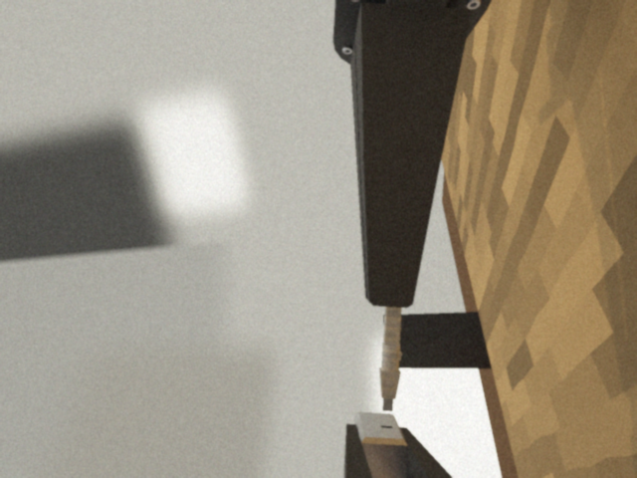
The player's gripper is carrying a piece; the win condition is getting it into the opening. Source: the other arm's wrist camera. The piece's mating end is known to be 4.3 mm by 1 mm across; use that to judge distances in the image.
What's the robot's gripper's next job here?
It's lined up and straight, so push it straight in.

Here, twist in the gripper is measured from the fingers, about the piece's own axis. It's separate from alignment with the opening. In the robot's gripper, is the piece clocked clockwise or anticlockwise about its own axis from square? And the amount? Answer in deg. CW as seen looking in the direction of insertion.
Can't tell exactly from this view: somewhere between 19 degrees clockwise and 24 degrees anticlockwise. I'd look again from closer, or from another side.

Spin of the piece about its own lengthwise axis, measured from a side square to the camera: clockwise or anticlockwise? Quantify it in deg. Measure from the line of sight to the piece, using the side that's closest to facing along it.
Hard to tell from this view: probably between 1 degree anticlockwise and 45 degrees anticlockwise. I'd look again from closer, or from another side.
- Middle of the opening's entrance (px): (386, 426)
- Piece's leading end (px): (387, 410)
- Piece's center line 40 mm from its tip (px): (392, 315)
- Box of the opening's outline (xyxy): [380, 425, 392, 428]
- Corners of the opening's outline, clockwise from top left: (380, 425), (391, 426), (392, 428), (381, 427)
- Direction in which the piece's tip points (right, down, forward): [-0.06, 1.00, -0.01]
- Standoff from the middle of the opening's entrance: 6.7 mm
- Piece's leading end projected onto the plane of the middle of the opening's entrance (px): (386, 426)
